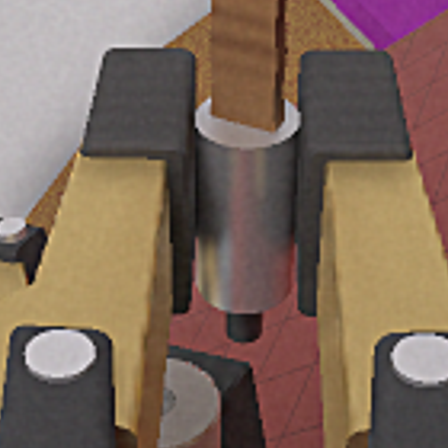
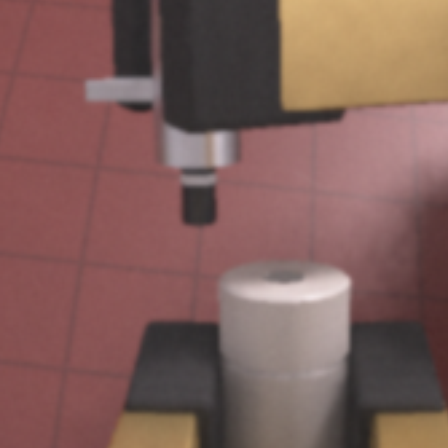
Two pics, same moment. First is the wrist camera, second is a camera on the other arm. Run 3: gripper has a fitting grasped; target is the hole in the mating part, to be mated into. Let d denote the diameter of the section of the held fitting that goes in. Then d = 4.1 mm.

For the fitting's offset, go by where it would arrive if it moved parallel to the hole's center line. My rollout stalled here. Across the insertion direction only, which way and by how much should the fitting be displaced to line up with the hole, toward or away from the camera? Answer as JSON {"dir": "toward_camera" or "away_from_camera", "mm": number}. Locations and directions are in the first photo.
{"dir": "toward_camera", "mm": 5.9}
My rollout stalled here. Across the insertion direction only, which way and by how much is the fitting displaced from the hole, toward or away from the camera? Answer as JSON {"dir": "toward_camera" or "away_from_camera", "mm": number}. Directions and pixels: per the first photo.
{"dir": "away_from_camera", "mm": 5.9}
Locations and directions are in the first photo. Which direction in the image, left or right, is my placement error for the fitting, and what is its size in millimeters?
Right, 9.8 mm
